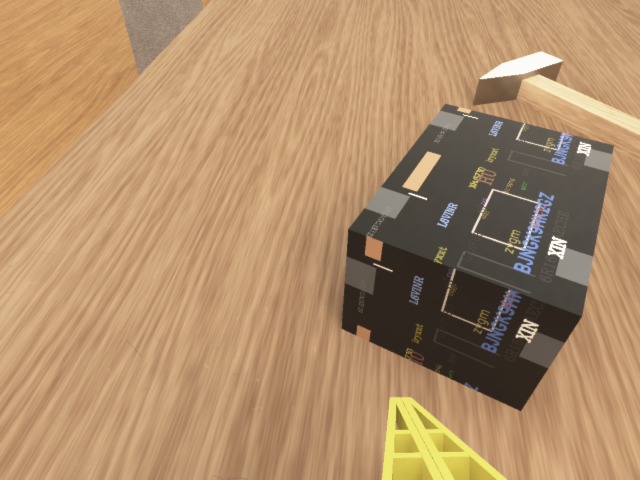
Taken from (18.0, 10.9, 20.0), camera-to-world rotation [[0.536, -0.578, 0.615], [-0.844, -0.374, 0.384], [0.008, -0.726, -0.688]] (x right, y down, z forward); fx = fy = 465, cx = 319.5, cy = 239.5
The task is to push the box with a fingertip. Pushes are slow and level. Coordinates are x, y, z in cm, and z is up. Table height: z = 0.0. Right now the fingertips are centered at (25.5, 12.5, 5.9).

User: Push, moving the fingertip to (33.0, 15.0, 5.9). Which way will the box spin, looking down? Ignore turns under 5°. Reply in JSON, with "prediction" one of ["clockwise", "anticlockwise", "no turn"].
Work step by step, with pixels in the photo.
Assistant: The push goes from (400, 406) to (419, 242).
In the photo, it goes mostly up.
The center of mass is at (478, 236). Projected to the push's height, it's at (489, 201).
The push's line passes left of the center of mass.
Pushing up, left of the center of mass, turns it clockwise.
Answer: {"prediction": "clockwise"}

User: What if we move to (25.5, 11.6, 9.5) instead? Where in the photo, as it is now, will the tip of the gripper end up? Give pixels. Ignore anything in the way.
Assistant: (448, 357)

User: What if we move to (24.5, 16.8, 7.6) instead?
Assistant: (268, 337)

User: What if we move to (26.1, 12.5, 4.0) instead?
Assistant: (399, 420)
